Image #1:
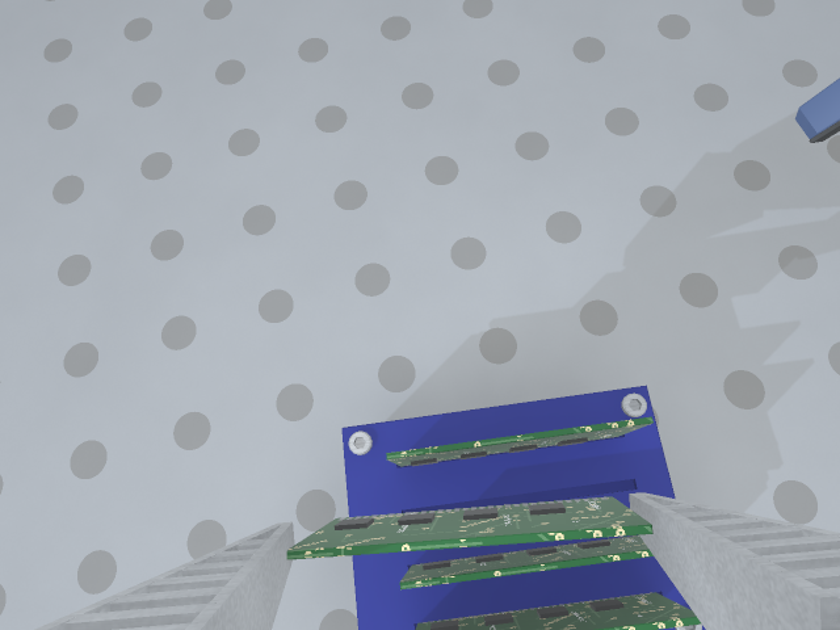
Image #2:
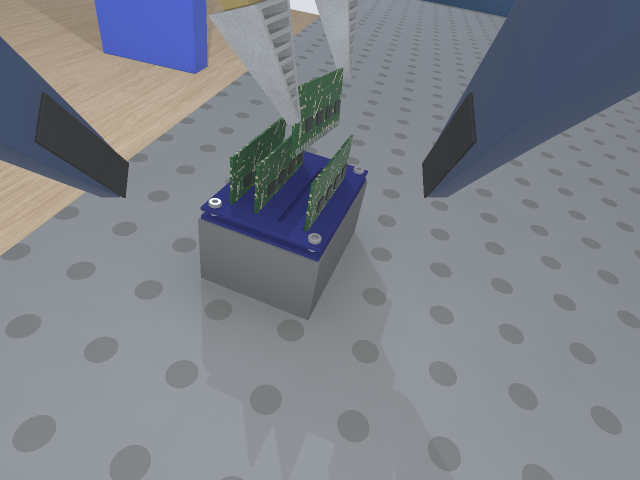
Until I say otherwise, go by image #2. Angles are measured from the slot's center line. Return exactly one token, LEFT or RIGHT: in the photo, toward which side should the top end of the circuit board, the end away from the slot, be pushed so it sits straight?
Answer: RIGHT
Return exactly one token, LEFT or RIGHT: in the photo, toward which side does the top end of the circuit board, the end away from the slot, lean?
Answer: LEFT
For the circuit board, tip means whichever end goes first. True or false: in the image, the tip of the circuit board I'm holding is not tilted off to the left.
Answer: True
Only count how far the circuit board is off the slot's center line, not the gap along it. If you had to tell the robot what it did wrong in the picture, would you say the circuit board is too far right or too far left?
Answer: I'd say it's too far right.
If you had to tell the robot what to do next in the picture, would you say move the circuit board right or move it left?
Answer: I'd say move it left.
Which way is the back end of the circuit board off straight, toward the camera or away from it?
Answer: Away from the camera, by 7°.
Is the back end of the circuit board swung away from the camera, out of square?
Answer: Yes
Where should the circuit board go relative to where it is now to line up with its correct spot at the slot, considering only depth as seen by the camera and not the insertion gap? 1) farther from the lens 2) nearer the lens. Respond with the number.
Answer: 2
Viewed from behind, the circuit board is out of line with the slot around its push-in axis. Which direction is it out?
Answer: Clockwise
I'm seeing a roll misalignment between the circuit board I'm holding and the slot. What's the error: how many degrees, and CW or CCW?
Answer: 3° CW
